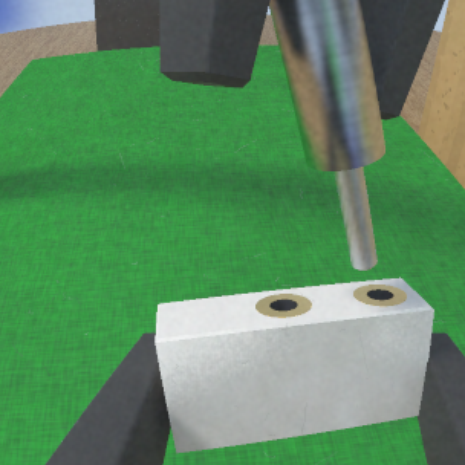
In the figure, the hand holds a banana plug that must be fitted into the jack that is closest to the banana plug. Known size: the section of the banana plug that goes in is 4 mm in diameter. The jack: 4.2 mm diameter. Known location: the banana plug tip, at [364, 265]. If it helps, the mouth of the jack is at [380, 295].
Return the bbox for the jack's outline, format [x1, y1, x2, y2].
[366, 289, 393, 300]

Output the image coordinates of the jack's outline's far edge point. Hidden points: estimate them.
[380, 289]

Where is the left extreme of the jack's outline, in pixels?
[366, 294]

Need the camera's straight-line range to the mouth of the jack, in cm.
8.0 cm

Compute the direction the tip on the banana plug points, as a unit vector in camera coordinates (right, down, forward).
[0.21, 0.73, 0.65]

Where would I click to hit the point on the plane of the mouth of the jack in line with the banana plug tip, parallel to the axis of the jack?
[363, 295]

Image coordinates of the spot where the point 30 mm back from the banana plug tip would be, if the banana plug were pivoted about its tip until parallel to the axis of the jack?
[367, 62]

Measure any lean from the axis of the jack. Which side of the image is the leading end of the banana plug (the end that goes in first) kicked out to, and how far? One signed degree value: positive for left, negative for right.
-9°

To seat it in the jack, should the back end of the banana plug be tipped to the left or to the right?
right

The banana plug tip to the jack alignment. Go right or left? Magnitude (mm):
Right, 3 mm

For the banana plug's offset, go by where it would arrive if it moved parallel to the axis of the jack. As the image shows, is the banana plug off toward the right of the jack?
No

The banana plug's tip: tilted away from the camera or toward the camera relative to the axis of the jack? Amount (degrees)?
Away, 14 deg

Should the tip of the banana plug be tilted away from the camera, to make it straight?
No

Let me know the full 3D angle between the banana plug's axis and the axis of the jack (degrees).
16 deg

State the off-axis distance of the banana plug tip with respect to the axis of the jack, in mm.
3 mm
